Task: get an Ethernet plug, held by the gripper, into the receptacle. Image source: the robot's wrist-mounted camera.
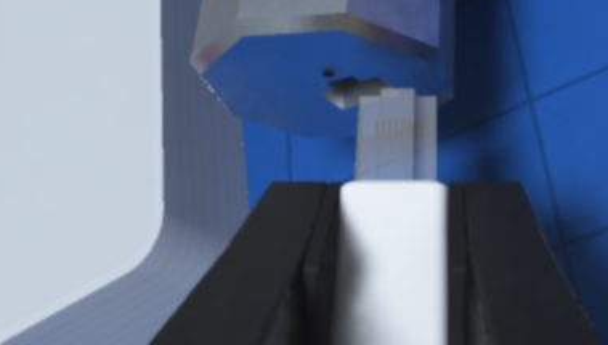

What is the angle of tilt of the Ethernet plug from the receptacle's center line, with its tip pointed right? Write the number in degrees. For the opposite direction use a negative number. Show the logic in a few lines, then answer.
Tip at [398, 105]
30 mm back along its center line: [392, 303]
If it were straight, that would be at [388, 306]
The difference has a component of 3.6 px right
At about 7.4 px/mm, that's 3.6 / 7.4 = 0.5 mm
Its rear end leans asin(0.5 / 30) = 1° that way, so its tip points left
Final answer: -1
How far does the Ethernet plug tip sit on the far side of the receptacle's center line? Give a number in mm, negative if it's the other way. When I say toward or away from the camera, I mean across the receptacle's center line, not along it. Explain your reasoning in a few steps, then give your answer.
Tip at [398, 105], receptacle at [359, 93]
Gap along the axis ≈ 6.0 mm
Pushed straight in, it lands at [400, 71]
Its miss has a component of 24.7 px closer to the camera
Scale that way ≈ 2.86 px/mm
Offset = 24.7 / 2.86 = 8.6 mm
Final answer: -8.6
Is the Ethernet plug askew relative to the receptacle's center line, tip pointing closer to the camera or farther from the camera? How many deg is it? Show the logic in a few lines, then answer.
If it were straight, the Ethernet plug would be seen about 64° from end-on
It's seen about 61° from end-on
Its rear end leans 64 - 61 = 3° closer to the camera, so its tip points farther from the camera
Final answer: farther, 3 degrees
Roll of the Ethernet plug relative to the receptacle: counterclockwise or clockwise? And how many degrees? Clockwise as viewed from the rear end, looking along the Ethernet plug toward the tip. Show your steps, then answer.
Across its tip, its midline runs from [361, 105] to [436, 105]
Matched to the receptacle, that would run from [368, 115] to [430, 96]
So it's rolled about 31° clockwise
Final answer: clockwise, 31 degrees
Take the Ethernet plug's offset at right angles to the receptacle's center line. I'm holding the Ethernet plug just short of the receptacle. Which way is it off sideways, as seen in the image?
Right.
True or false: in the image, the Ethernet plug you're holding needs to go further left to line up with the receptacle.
True
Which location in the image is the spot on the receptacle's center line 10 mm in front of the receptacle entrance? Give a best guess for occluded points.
[354, 150]
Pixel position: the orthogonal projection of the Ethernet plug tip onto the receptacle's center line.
[356, 127]
